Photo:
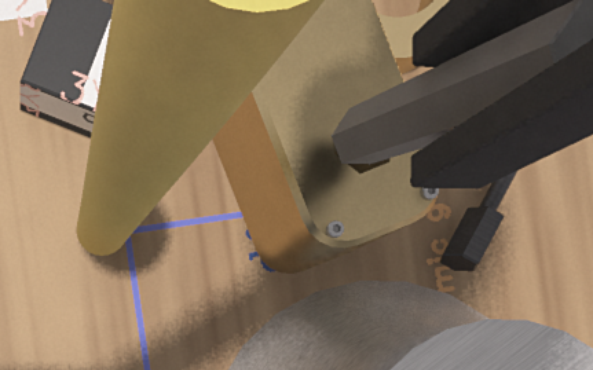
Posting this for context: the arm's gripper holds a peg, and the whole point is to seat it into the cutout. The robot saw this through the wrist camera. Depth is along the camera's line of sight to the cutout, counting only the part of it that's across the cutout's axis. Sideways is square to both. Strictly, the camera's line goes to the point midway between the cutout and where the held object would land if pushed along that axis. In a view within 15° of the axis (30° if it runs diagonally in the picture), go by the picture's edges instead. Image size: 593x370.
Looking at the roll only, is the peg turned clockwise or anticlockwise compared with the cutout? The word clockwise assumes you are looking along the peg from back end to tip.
Clockwise
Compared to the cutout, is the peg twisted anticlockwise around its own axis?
No
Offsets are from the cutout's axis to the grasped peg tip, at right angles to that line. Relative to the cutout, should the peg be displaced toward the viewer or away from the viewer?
Away from the viewer
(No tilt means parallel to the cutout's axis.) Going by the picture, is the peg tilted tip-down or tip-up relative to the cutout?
tip-up
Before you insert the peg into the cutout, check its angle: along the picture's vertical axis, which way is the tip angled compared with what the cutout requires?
Up
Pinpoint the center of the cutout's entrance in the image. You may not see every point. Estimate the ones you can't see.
x=364, y=142
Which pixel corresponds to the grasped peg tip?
x=358, y=136
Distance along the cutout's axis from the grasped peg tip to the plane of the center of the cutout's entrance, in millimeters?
7 mm
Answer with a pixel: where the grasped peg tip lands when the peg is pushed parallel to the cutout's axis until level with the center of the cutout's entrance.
x=342, y=149
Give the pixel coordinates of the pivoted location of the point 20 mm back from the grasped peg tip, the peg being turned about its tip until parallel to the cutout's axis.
x=419, y=88
